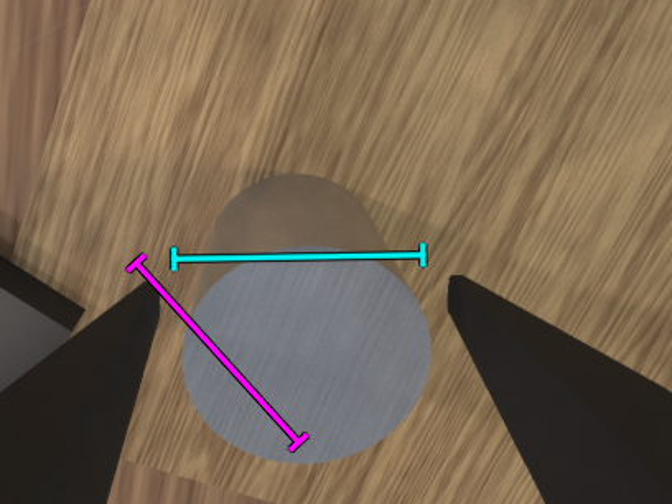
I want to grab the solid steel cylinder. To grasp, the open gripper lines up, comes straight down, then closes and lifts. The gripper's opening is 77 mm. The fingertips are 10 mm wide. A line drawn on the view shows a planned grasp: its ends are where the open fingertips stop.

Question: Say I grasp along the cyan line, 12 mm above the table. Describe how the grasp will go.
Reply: It's held firmly, and lifts cleanly.
